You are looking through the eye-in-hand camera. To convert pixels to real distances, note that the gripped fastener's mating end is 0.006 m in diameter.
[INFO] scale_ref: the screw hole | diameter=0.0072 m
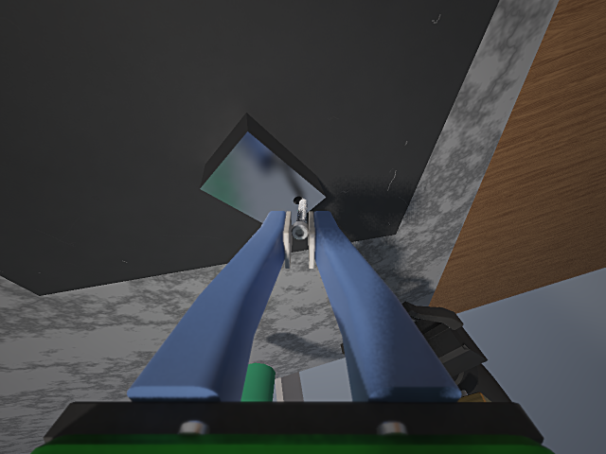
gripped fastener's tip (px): (303, 202)
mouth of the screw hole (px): (298, 200)
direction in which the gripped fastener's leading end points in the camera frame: [0.05, -0.49, 0.87]
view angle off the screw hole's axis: 40°
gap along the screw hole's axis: 3 mm
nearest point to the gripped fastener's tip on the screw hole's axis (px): (299, 203)
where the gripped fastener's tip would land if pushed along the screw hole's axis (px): (302, 200)
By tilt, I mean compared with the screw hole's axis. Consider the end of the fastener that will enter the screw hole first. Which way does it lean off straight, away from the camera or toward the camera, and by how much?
Away from the camera, 20°
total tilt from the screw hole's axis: 22°
